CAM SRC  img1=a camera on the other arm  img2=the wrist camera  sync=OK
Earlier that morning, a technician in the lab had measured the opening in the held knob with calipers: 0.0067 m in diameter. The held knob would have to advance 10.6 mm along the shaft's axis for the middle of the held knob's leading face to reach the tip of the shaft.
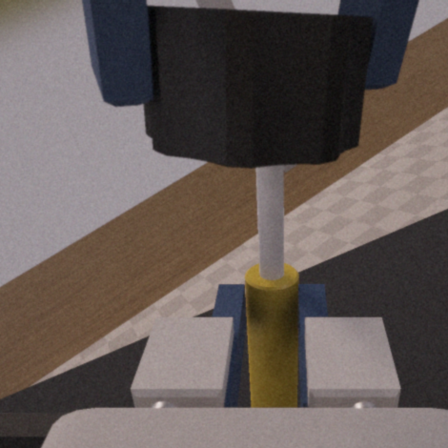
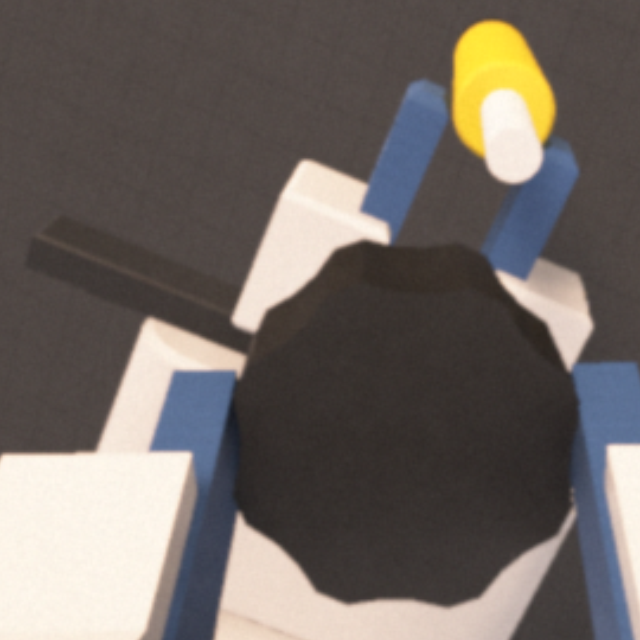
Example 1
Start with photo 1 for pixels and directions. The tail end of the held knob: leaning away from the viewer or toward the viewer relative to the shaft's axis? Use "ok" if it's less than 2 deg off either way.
Away

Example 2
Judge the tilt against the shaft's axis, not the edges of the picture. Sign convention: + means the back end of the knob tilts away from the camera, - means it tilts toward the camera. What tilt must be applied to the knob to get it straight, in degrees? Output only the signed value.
-3

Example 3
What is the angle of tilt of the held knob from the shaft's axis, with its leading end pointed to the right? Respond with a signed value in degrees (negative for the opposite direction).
-3

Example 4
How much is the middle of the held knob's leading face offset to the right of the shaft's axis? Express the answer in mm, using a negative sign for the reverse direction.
-3.2

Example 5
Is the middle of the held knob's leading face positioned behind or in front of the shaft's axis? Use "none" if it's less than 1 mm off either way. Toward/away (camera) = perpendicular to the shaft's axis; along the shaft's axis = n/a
In front

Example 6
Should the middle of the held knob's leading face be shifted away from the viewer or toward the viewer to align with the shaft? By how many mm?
Away, 27.4 mm
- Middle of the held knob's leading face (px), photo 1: [252, 139]
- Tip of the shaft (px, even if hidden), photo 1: [269, 152]
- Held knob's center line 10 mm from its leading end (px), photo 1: [253, 76]
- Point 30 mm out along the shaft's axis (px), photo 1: [266, 4]
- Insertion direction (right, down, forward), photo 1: [0.00, 0.87, 0.49]
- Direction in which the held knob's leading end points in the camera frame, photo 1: [-0.04, 0.90, 0.44]
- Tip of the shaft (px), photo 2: [514, 154]
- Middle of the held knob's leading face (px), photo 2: [403, 385]
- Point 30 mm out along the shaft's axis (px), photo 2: [528, 215]
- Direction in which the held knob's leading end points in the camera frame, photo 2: [-0.04, -0.28, 0.96]
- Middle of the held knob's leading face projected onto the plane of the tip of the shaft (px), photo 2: [407, 353]
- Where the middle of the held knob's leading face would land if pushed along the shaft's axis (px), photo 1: [254, 198]

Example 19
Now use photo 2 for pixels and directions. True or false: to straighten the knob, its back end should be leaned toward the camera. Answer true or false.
false

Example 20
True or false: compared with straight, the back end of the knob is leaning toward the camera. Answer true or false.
true
